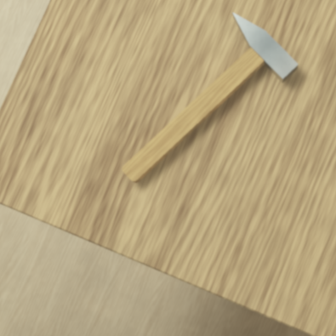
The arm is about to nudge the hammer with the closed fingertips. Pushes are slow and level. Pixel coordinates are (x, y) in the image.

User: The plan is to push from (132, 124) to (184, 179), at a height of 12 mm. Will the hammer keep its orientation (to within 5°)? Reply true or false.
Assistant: false
